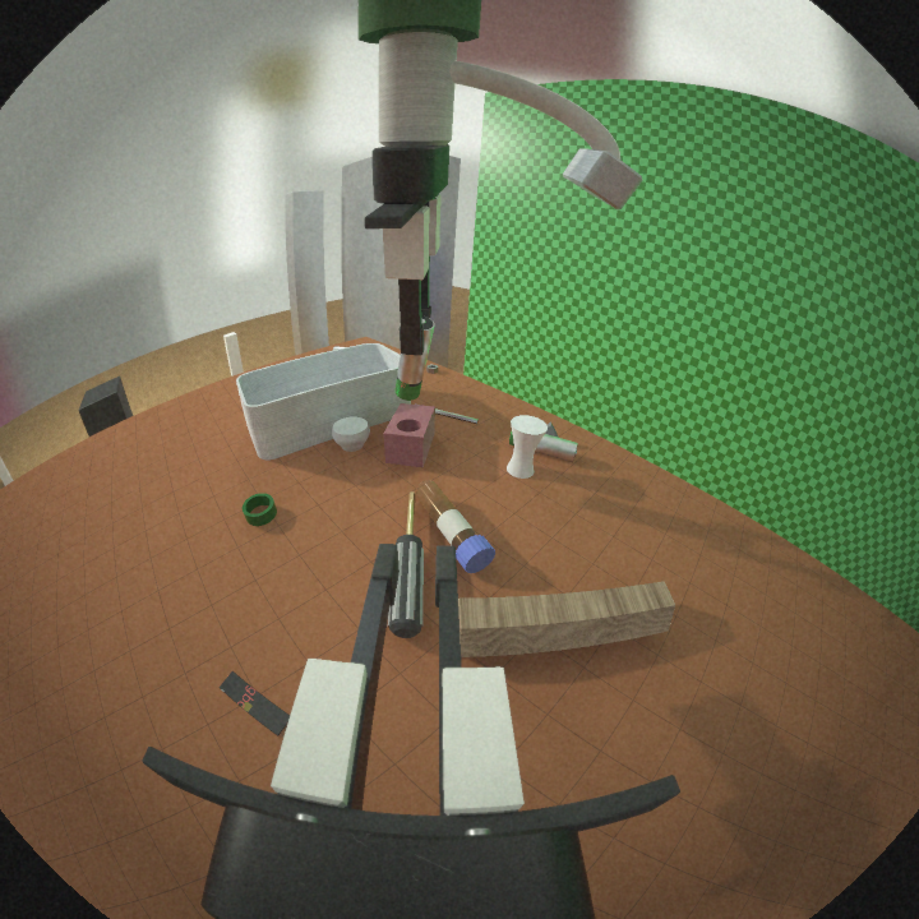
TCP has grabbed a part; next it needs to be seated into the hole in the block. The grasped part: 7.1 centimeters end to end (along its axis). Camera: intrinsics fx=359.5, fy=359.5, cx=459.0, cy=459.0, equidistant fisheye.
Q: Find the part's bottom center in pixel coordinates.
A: (407, 392)

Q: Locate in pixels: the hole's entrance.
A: (409, 425)

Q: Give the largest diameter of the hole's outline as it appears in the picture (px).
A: 25 px

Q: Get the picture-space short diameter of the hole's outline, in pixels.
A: 13 px

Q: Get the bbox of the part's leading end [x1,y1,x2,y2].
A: [395, 383, 419, 400]

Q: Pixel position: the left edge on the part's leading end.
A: (395, 391)

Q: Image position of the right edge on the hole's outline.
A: (421, 425)

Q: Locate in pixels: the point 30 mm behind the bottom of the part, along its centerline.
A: (412, 364)

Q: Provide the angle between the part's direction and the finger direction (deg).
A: 10 deg

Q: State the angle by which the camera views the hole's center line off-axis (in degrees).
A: 59 deg

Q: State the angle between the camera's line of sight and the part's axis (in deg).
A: 47 deg

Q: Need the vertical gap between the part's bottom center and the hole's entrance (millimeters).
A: 43.5 mm

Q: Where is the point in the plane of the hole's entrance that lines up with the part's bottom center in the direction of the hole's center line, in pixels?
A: (407, 435)

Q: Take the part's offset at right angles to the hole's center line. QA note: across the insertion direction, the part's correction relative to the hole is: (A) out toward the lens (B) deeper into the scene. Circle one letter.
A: B

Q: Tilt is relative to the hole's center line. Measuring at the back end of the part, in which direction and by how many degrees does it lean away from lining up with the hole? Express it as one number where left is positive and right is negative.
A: -7°

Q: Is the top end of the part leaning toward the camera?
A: Yes
